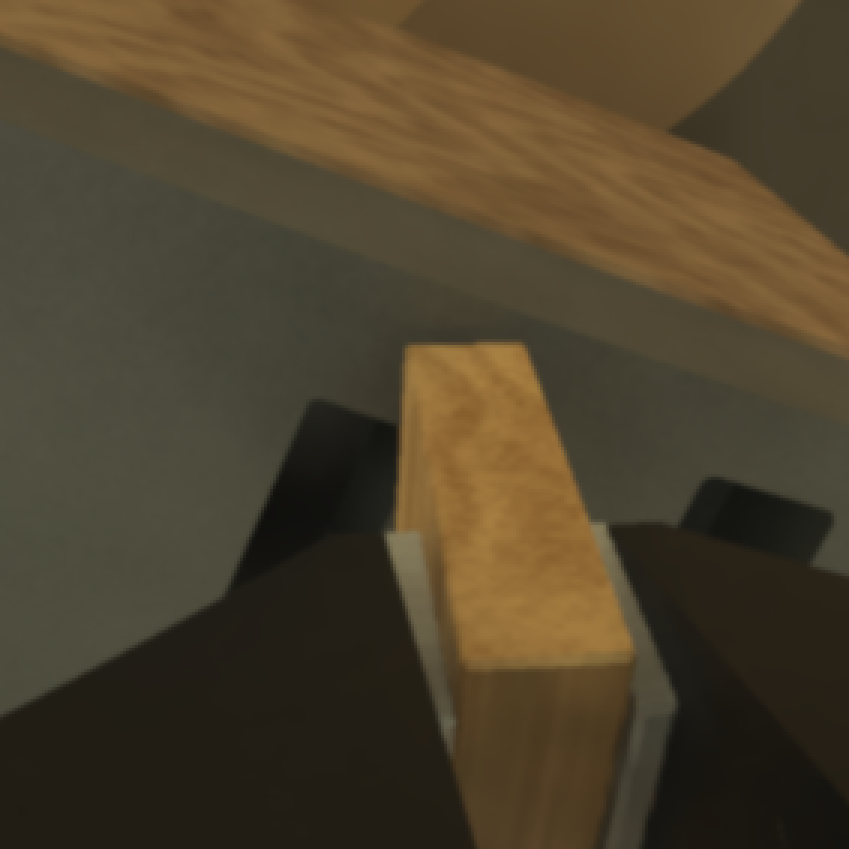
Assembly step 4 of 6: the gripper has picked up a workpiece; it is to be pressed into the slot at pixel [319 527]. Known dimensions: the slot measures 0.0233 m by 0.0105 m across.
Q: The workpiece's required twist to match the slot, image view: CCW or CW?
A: CW
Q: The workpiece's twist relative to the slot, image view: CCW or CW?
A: CCW
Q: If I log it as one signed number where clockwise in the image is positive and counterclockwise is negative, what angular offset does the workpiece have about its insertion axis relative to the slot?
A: -20°
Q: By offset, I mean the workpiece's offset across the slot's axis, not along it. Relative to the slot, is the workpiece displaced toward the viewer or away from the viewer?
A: Toward the viewer
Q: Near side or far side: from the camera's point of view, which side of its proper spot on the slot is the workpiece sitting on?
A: Near side
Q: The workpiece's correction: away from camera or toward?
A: Away from the camera.
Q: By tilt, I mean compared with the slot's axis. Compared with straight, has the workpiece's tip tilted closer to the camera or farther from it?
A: Closer to the camera.
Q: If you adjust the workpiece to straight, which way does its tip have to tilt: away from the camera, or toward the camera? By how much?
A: Away from the camera, 4 degrees
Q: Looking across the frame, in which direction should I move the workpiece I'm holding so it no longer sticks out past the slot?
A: To the left.
